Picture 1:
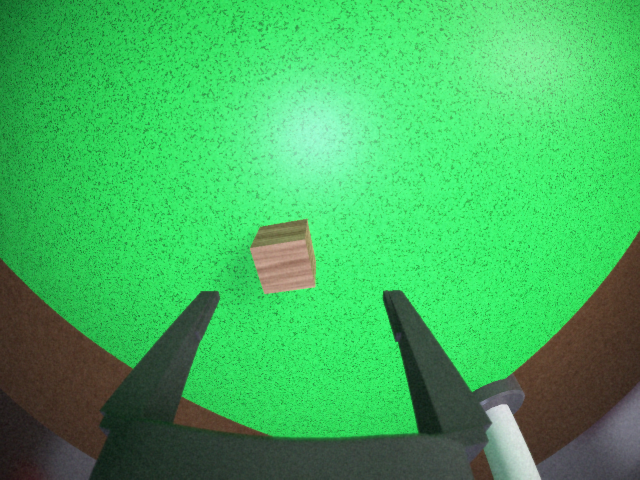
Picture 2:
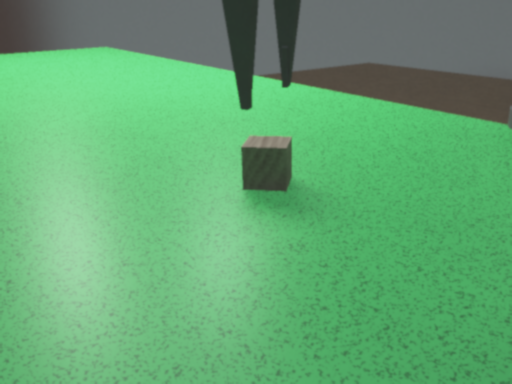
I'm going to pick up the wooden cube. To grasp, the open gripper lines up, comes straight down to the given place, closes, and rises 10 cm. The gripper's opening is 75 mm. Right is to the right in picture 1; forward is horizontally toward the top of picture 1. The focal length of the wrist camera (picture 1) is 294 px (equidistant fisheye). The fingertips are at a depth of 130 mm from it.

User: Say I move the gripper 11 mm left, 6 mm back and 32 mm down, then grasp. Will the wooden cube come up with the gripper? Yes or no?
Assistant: Yes
